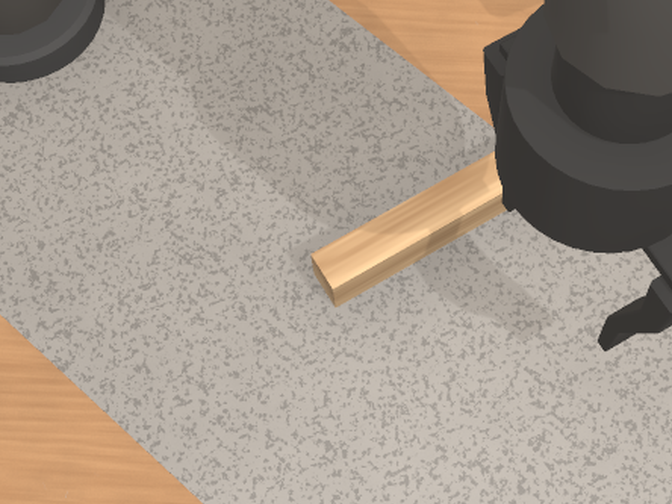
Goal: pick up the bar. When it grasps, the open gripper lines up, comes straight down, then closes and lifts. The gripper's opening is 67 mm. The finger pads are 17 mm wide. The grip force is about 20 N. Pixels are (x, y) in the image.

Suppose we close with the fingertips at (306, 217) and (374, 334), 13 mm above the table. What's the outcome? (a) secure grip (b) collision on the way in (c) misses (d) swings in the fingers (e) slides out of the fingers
a
